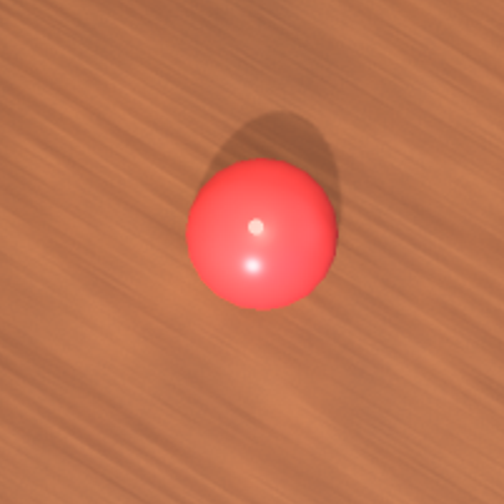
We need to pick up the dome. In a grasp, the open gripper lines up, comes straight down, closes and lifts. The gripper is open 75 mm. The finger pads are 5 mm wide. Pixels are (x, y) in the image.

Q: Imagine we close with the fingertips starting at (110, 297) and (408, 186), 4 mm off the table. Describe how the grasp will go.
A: It's held firmly, and lifts cleanly.
